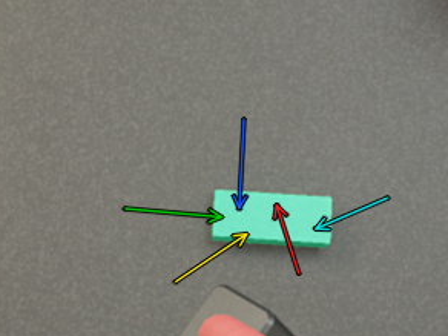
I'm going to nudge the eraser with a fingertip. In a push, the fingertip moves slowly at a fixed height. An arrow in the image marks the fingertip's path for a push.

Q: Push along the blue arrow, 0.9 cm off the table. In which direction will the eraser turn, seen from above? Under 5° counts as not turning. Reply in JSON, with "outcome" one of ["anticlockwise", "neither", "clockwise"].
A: {"outcome": "anticlockwise"}
